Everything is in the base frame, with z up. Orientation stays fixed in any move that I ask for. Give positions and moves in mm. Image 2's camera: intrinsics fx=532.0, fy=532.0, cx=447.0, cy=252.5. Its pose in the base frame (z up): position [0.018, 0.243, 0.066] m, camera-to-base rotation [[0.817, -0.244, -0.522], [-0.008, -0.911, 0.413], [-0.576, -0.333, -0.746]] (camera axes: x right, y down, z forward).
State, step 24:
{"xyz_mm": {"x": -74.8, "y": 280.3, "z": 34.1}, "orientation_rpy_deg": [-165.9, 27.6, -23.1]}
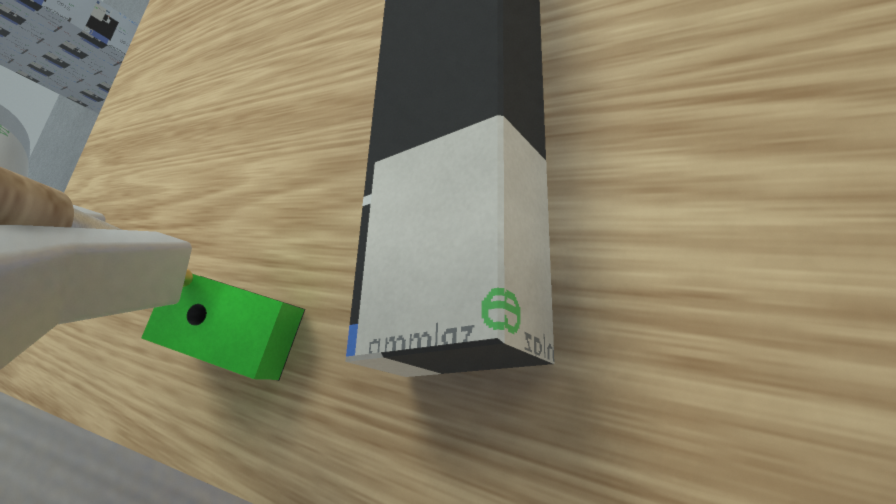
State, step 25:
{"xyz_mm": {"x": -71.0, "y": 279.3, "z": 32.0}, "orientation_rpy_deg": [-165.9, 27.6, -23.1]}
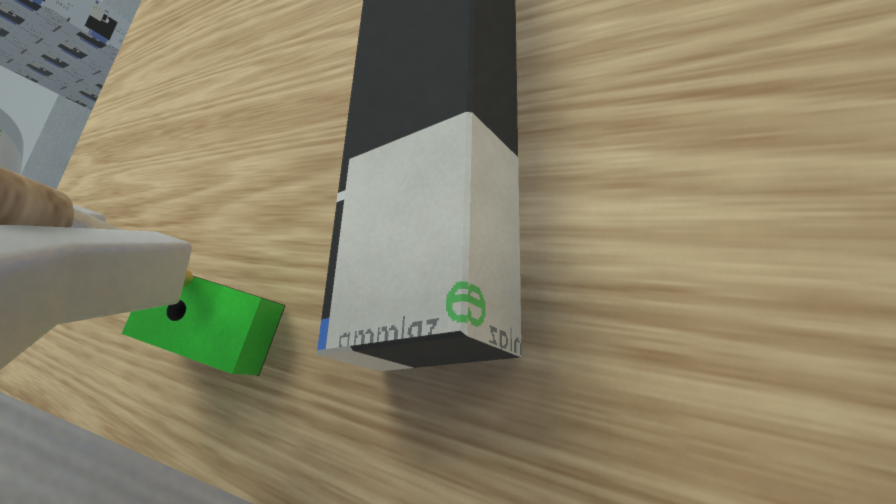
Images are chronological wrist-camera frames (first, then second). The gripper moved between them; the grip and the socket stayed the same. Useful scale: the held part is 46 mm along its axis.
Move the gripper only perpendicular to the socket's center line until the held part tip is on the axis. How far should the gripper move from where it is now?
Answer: {"x": -2.2, "y": -5.9, "z": -0.1}
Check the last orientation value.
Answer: [-165.9, 27.6, -23.1]
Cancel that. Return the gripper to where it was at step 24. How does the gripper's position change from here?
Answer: {"x": -3.8, "y": 1.0, "z": 2.1}
